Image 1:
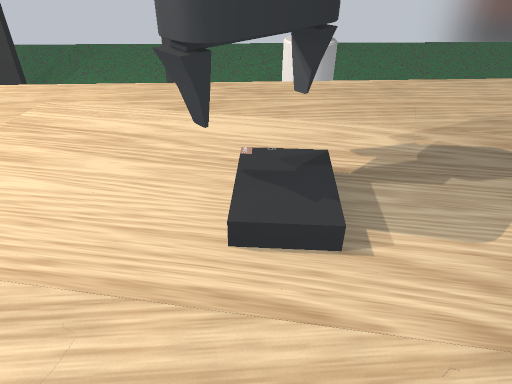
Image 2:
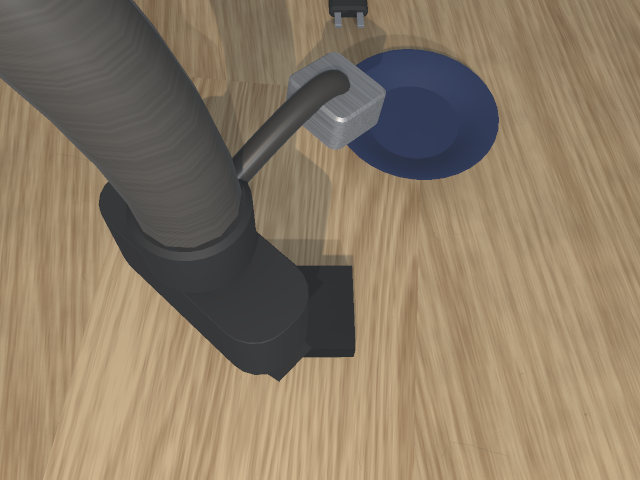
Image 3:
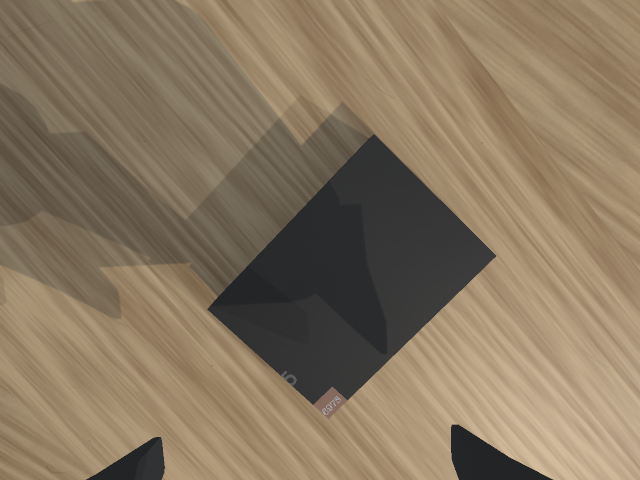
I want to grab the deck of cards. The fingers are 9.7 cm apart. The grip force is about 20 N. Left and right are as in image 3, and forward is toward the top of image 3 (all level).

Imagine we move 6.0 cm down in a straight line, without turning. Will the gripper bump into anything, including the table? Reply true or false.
true
